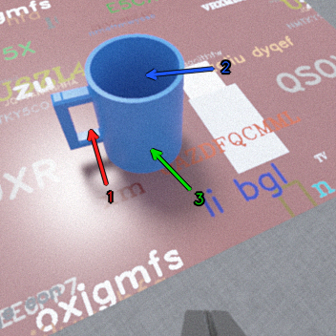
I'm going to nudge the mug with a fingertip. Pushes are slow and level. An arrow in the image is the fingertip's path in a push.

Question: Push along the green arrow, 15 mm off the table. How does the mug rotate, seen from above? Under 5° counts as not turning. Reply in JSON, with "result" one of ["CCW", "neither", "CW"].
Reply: {"result": "neither"}
